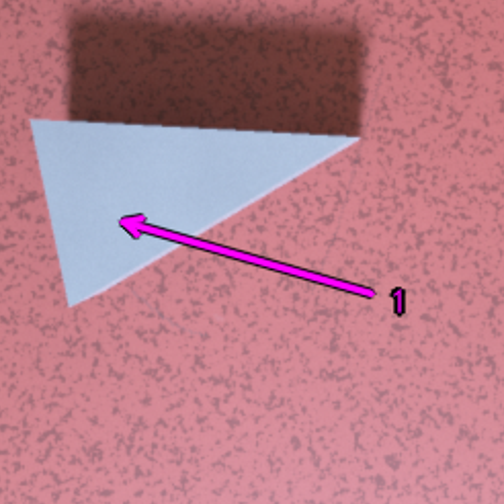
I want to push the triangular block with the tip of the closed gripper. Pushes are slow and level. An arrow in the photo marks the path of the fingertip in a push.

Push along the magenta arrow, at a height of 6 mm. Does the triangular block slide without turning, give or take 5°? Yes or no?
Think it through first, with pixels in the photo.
The push goes from (371, 293) to (123, 222).
In the photo, it goes mostly left.
The center of mass is at (165, 185). Projected to the push's height, it's at (171, 184).
The push's line passes below the center of mass.
Pushing left, below the center of mass, turns it clockwise.
Answer: No
